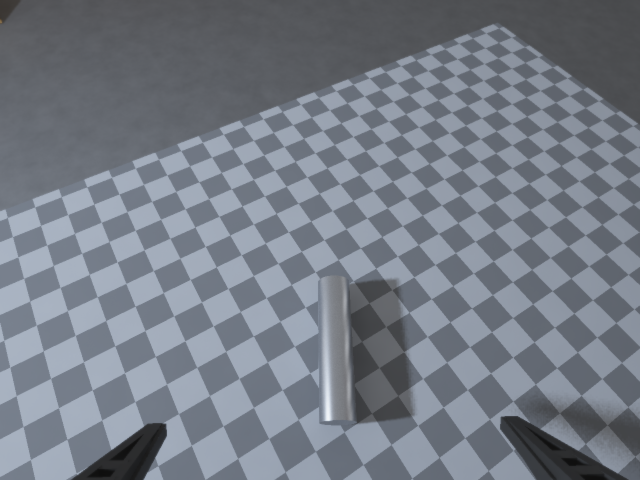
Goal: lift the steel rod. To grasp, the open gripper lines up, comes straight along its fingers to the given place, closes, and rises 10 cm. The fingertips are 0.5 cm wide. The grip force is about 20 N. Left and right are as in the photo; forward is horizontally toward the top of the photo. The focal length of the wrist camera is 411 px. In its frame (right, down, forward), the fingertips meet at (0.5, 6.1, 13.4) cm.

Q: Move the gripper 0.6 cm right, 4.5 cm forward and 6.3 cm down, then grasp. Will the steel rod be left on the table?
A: No

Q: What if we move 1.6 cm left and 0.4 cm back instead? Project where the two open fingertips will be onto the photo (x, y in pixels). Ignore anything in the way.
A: (112, 441) and (452, 434)

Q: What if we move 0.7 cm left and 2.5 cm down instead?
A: (167, 437) and (455, 431)

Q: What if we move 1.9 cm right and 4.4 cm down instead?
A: (244, 443) and (502, 437)

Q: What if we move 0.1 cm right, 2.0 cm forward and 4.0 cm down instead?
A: (204, 390) and (454, 386)
